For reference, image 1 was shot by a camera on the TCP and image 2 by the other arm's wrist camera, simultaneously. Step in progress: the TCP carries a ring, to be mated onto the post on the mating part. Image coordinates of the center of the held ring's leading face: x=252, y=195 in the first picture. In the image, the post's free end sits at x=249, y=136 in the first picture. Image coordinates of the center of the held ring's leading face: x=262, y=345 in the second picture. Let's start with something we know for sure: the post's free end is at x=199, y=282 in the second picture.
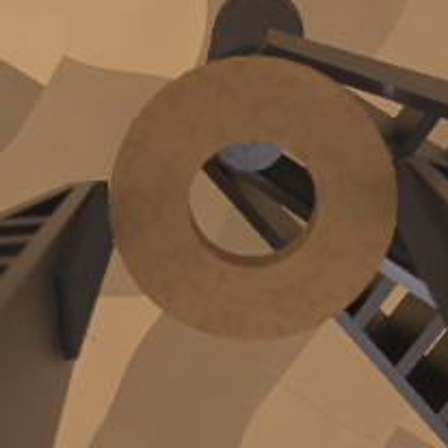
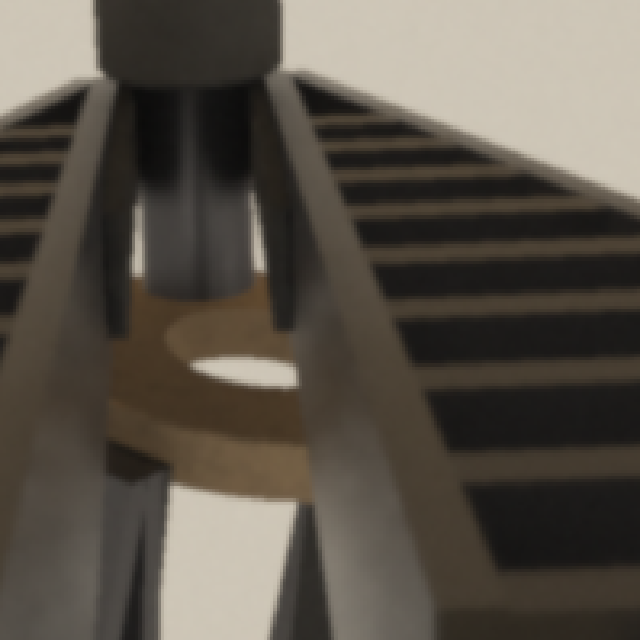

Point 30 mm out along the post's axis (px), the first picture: x=241, y=217
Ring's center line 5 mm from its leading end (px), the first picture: x=253, y=204
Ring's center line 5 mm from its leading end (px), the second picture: x=257, y=393
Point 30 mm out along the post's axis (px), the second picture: x=210, y=562
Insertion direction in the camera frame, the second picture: [-0.04, -0.97, -0.25]
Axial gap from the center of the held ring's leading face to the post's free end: 5.0 mm
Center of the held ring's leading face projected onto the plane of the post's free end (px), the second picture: x=261, y=296
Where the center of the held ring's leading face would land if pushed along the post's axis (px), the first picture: x=253, y=183
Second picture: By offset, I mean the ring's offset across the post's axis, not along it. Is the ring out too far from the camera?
No
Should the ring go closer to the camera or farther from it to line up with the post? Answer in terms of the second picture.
Farther
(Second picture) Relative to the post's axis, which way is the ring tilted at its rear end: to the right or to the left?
Left
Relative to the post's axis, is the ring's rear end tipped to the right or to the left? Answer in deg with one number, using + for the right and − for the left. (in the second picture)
-8
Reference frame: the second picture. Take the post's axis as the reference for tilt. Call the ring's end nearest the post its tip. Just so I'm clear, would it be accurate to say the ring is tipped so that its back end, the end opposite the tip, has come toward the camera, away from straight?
No
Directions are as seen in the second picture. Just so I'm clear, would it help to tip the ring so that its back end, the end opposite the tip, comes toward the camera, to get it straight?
Yes
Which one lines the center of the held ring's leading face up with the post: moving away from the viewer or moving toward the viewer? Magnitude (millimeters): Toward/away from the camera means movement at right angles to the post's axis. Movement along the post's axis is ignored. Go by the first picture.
7.3 mm toward
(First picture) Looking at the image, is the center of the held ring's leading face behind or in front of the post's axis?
Behind
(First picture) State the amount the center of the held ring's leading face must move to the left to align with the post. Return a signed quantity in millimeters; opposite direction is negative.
1.2
